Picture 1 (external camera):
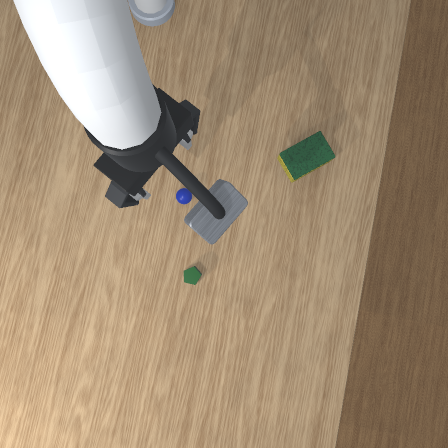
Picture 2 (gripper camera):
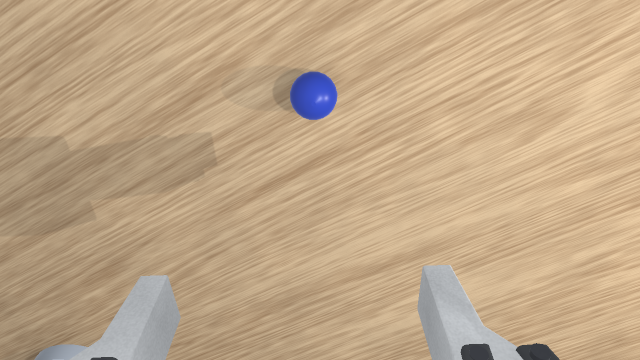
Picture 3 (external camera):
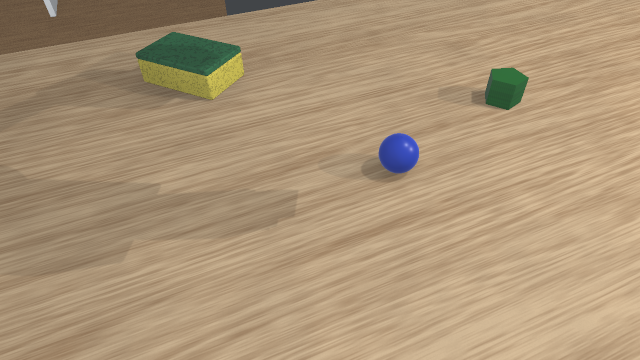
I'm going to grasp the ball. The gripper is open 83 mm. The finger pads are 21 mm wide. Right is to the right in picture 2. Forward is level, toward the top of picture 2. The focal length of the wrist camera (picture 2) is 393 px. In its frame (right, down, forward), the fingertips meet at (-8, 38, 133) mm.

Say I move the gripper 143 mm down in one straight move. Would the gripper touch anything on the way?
No.
